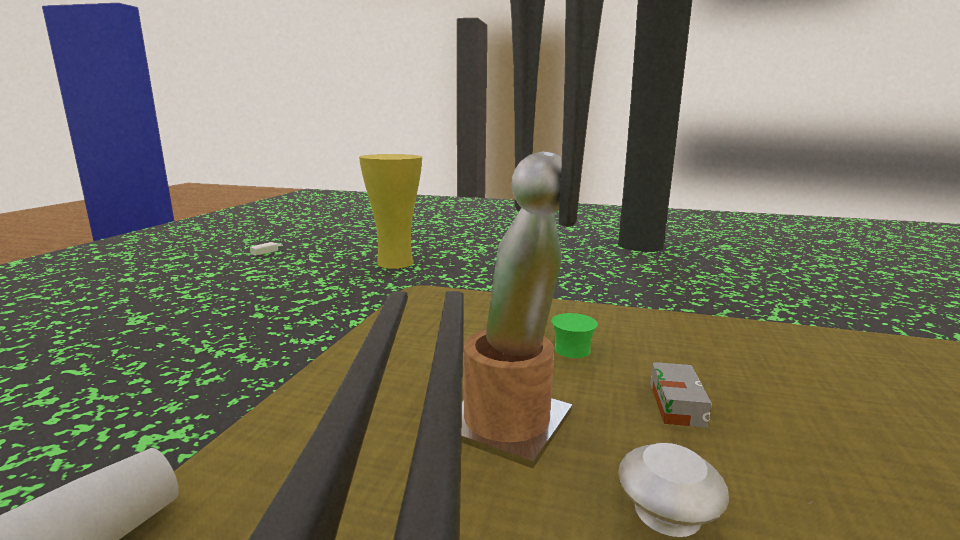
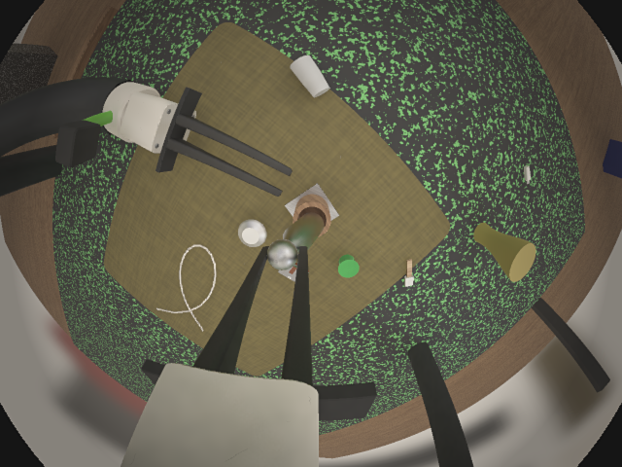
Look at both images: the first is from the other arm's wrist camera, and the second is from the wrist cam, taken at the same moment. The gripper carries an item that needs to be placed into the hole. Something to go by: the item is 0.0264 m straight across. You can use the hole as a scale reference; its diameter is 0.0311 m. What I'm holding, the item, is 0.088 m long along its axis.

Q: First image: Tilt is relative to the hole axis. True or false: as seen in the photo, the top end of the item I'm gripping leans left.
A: False

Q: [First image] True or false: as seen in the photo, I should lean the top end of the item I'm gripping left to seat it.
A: True

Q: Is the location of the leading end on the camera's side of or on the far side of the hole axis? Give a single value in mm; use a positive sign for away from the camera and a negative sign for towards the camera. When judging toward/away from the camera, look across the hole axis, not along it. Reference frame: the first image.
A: 2

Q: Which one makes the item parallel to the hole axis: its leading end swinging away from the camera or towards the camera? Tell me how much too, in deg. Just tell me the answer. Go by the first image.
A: 15.7° towards

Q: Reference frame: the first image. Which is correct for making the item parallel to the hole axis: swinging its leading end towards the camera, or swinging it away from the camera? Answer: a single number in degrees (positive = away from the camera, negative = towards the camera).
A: -15.7
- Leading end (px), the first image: (514, 336)
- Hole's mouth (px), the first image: (508, 345)
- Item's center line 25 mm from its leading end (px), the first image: (522, 292)
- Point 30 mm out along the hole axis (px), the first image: (510, 283)
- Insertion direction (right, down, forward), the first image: [-0.01, 0.96, 0.29]
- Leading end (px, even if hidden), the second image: (312, 224)
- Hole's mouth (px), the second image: (311, 220)
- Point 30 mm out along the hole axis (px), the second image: (311, 231)
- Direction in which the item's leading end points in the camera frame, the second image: [0.30, -0.34, 0.89]
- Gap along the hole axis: 4 mm
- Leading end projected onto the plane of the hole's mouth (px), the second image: (312, 222)
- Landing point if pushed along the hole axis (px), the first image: (513, 344)
